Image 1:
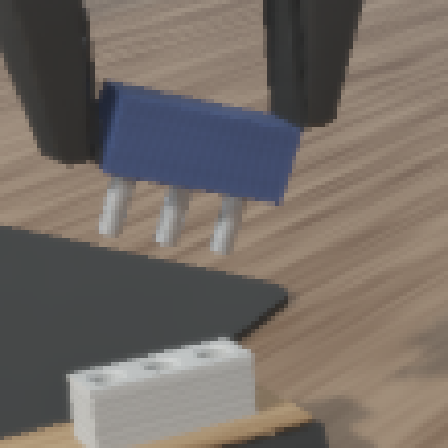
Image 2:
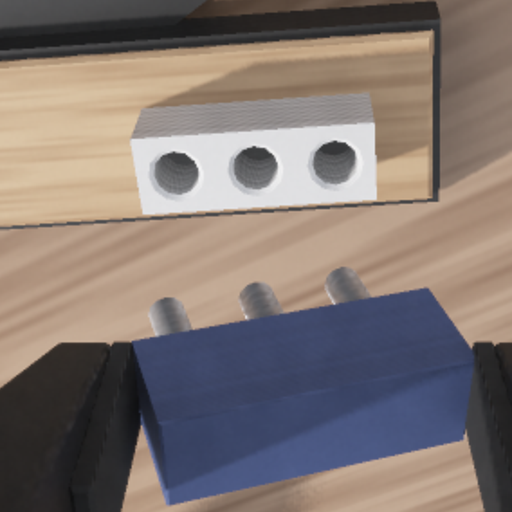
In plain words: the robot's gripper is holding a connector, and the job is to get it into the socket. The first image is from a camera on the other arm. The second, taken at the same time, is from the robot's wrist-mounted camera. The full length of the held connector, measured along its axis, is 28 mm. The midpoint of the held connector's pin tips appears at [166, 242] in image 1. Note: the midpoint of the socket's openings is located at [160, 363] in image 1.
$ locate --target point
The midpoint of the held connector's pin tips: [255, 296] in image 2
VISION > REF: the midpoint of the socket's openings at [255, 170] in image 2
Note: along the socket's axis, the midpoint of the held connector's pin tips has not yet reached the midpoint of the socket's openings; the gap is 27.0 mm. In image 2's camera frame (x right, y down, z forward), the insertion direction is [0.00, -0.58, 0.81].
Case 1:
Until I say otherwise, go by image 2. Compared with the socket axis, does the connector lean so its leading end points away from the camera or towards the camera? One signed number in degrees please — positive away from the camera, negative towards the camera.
-5
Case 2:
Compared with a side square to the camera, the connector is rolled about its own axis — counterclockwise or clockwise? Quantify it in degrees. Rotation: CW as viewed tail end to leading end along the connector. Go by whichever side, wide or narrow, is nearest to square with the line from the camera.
clockwise, 21 degrees
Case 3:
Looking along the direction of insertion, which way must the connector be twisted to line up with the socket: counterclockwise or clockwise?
counterclockwise
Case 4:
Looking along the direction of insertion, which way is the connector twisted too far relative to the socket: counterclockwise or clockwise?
clockwise
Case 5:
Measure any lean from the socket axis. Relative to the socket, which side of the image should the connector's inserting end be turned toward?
Right
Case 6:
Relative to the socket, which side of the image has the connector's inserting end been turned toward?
Left
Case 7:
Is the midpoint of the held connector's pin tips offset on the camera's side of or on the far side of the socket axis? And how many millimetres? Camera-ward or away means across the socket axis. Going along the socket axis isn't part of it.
far side, 6.6 mm
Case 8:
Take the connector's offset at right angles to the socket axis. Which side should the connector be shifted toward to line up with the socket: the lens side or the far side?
the lens side
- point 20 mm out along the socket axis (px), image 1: [152, 269]
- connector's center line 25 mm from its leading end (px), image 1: [200, 117]
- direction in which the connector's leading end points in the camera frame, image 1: [-0.26, 0.92, 0.30]
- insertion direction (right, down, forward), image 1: [0.08, 0.95, 0.31]
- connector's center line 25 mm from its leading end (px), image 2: [316, 419]
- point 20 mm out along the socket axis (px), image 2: [250, 227]
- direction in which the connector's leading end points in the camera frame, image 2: [-0.31, -0.64, 0.70]
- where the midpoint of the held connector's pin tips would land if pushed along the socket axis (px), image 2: [262, 211]
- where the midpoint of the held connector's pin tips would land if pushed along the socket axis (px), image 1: [176, 372]
